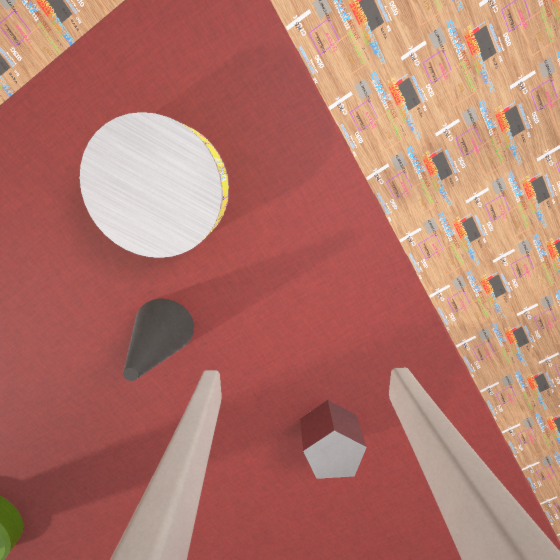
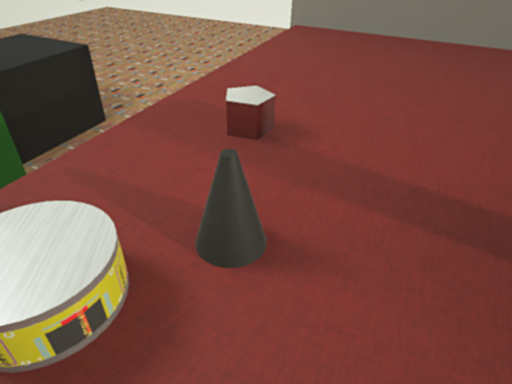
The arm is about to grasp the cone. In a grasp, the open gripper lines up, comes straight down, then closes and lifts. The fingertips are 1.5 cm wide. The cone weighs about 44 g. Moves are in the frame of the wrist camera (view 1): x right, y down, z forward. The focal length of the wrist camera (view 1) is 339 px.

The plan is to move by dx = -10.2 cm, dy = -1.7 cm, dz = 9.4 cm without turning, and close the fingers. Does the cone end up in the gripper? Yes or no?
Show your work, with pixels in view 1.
Open fingertips: (91, 314) and (189, 313)
Their height above the table: 4.2 cm
Way in: clear.
Between the pads: nothing. They close 1.0 cm to the side of it.
Answer: No

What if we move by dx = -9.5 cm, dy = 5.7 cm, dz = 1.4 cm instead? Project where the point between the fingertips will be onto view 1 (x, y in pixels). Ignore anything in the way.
(78, 507)

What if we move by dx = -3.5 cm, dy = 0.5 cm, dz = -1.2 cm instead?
(207, 408)

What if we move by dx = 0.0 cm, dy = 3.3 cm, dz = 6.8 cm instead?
(296, 405)

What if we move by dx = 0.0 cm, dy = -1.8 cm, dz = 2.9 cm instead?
(300, 327)

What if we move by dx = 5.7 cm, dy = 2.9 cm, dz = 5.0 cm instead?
(406, 410)

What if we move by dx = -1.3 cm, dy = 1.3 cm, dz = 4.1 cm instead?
(273, 385)

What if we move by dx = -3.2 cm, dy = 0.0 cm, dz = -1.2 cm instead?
(216, 393)
